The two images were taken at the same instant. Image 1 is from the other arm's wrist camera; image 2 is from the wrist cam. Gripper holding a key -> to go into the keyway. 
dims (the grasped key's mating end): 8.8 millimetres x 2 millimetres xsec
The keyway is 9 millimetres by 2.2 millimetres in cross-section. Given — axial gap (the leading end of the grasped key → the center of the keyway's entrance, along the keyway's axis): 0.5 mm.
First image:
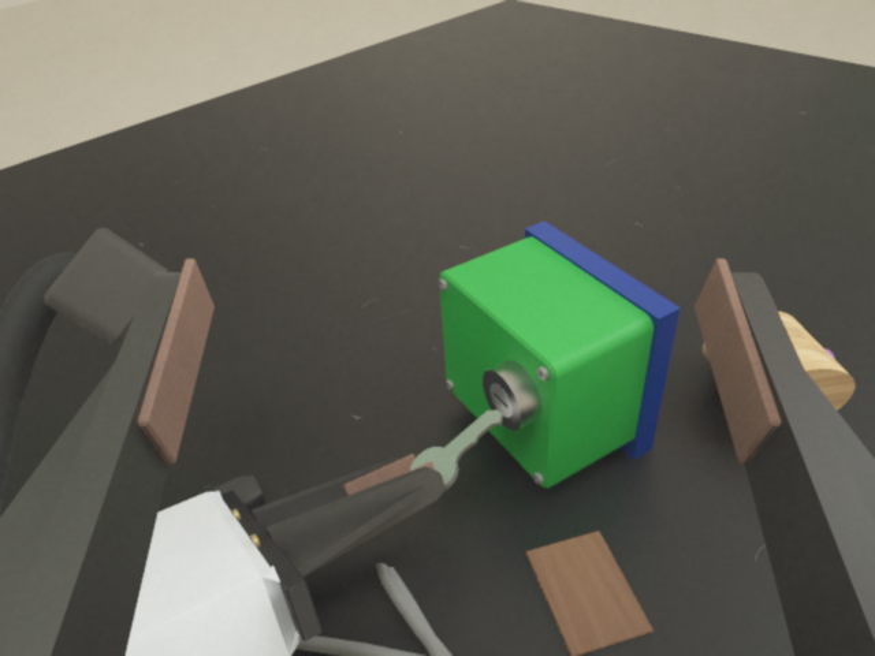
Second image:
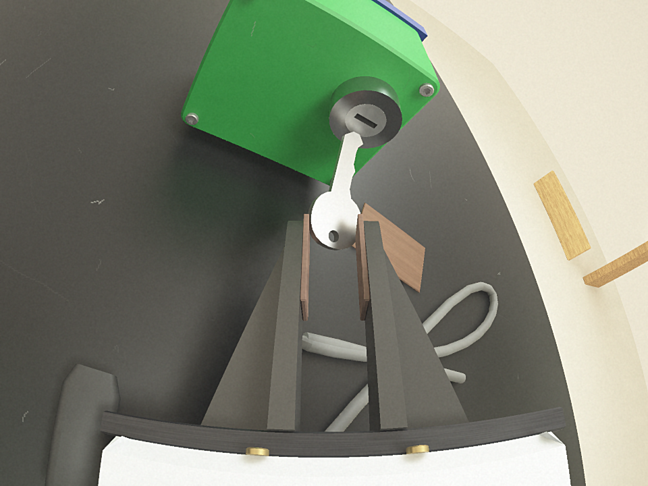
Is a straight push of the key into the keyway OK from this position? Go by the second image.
Not yet. Tilt the key's rear end 13° right and 18° towards the camera, pivoting on its tip. Move the key 4.1 mm right and 5.5 mm towards the camera. Then push it straight in.

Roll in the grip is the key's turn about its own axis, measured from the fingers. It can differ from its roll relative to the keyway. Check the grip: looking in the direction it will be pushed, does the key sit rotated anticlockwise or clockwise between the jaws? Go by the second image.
It sits rotated clockwise between the jaws.
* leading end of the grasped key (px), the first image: (500, 413)
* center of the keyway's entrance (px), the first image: (501, 400)
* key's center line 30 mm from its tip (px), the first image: (443, 462)
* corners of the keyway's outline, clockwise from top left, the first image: (494, 391), (507, 405), (507, 409), (494, 395)
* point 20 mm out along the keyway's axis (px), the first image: (458, 421)
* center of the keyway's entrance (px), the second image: (365, 120)
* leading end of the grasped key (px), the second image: (355, 134)
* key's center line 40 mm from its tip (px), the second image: (331, 235)
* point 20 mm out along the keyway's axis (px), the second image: (368, 157)
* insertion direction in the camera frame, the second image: [0.04, -0.83, 0.55]
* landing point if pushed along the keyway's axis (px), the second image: (355, 133)
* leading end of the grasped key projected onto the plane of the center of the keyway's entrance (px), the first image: (501, 412)

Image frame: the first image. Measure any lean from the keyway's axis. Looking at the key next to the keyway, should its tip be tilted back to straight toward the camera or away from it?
Its tip should be tilted back away from the camera.

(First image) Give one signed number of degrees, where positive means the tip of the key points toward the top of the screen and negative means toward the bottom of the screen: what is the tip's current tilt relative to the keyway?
14
